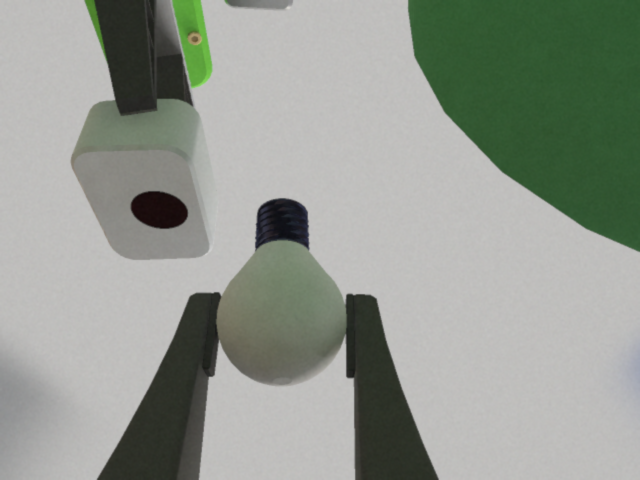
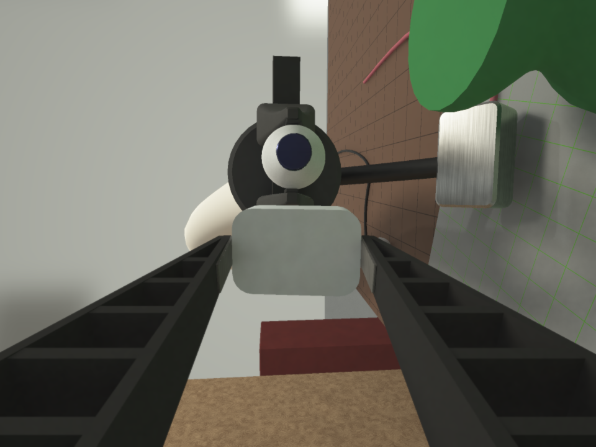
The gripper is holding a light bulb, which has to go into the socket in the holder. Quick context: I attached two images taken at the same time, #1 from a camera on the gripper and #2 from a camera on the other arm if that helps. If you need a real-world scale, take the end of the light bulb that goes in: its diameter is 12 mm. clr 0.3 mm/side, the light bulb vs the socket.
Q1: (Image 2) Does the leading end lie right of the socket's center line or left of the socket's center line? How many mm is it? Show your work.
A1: Leading end at (294, 151), socket at (298, 235)
Gap along the axis ≈ 0.5 mm
Pushed straight in, it lands at (293, 151)
Its miss has a component of 4.6 px left
Scale that way ≈ 3.06 px/mm
Offset = 4.6 / 3.06 = 1.5 mm
Answer: Left, 1.5 mm

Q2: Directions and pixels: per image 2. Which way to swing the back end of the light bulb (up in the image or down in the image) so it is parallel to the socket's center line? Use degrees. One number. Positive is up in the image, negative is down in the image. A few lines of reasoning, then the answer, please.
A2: Leading end at (294, 151)
30 mm back along its center line: (293, 158)
If it were straight, that would be at (298, 157)
The difference has a component of 0.1 px down in the image
At about 2.47 px/mm, that's 0.1 / 2.47 = 0.0 mm
Its back end leans asin(0.0 / 30) = 0° that way
Answer: 0

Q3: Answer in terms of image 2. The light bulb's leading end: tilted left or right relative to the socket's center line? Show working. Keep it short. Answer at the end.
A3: Leading end at (294, 151)
30 mm back along its center line: (293, 158)
If it were straight, that would be at (298, 157)
The difference has a component of 4.6 px left
At about 2.43 px/mm, that's 4.6 / 2.43 = 1.9 mm
Its back end leans asin(1.9 / 30) = 4° that way, so its leading end points right
Answer: Right

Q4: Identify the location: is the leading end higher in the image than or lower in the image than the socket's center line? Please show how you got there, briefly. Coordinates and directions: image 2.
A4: Leading end at (294, 151), socket at (298, 235)
Gap along the axis ≈ 0.5 mm
Pushed straight in, it lands at (293, 151)
Its miss has a component of 84.3 px up in the image
Scale that way ≈ 3.07 px/mm
Offset = 84.3 / 3.07 = 27.5 mm
Answer: Higher

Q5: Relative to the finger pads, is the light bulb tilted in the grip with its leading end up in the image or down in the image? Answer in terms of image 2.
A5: Down

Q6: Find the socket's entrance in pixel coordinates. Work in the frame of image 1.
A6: (159, 210)

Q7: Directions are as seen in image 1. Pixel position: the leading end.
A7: (282, 213)

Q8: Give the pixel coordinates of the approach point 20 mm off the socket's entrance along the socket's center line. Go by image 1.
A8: (144, 283)

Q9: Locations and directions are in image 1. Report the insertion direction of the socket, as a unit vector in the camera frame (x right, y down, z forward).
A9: [-0.05, -0.77, 0.64]

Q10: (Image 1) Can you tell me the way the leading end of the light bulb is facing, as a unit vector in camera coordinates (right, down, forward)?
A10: [-0.05, -0.81, 0.59]

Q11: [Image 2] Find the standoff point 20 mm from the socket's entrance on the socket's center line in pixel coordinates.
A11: (300, 227)

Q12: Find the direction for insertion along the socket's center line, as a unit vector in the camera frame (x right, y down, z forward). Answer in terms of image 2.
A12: [-0.05, 0.11, -0.99]

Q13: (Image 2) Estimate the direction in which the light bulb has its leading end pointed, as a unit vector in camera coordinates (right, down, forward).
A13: [0.01, 0.11, -0.99]

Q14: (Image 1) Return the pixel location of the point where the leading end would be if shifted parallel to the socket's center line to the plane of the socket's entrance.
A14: (282, 212)

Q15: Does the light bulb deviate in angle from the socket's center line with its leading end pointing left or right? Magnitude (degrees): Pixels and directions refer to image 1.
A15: Left, 1 deg
